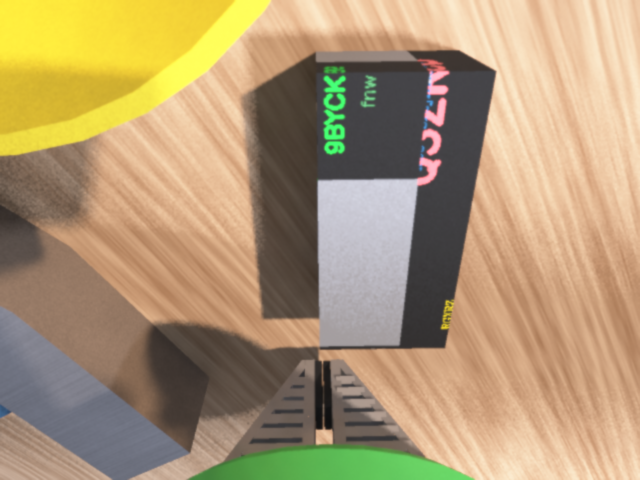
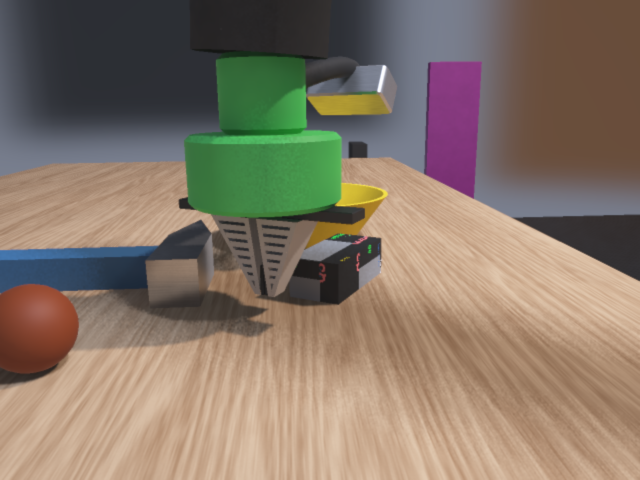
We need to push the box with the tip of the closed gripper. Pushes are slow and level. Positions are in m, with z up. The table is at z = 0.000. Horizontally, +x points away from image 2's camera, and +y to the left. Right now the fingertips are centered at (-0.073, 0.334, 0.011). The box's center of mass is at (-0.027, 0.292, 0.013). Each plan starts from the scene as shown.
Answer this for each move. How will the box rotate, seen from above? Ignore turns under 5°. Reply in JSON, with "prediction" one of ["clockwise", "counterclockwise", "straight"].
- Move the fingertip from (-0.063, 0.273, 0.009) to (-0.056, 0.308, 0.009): {"prediction": "clockwise"}
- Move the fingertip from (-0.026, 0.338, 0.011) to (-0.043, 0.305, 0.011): {"prediction": "counterclockwise"}
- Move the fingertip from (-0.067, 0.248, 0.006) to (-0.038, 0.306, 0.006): {"prediction": "clockwise"}
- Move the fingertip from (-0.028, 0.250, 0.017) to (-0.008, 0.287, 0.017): {"prediction": "counterclockwise"}
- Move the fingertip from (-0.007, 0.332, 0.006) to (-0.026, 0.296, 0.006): {"prediction": "straight"}
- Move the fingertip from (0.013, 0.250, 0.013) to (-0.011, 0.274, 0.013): {"prediction": "straight"}
